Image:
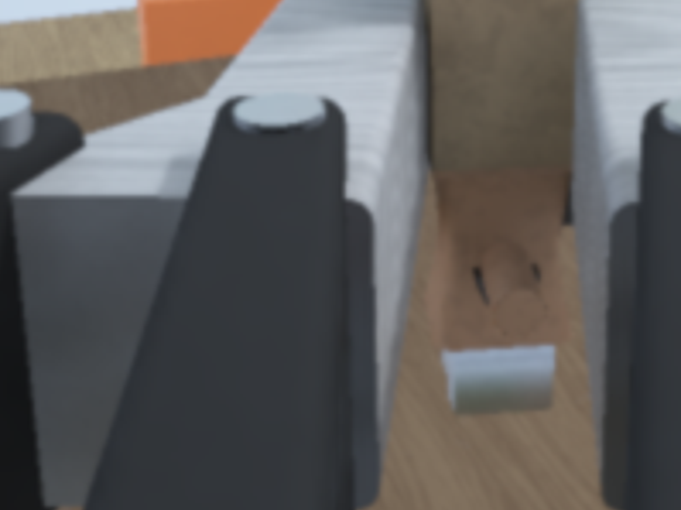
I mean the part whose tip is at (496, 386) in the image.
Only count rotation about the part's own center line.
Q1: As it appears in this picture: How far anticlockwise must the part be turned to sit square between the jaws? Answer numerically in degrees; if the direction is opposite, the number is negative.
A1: -9
